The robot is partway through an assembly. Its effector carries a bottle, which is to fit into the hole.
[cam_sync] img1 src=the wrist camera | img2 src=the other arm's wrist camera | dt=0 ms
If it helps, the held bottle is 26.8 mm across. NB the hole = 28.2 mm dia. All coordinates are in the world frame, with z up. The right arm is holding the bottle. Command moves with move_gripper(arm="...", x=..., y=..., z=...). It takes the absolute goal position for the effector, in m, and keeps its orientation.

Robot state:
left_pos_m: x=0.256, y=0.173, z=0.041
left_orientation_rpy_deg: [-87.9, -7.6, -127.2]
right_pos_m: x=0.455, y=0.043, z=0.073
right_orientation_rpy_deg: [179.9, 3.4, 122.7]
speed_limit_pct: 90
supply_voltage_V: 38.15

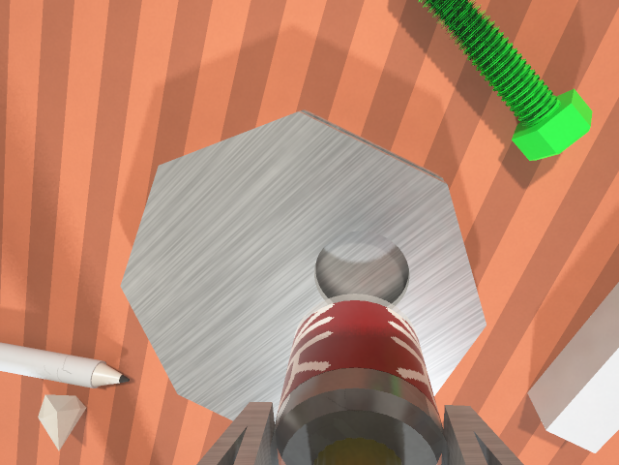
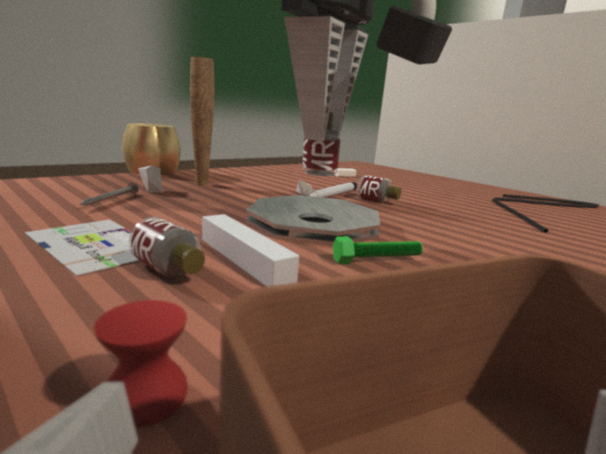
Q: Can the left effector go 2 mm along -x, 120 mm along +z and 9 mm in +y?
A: move_gripper(arm="left", x=0.254, y=0.182, z=0.161)
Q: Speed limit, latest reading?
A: 90%
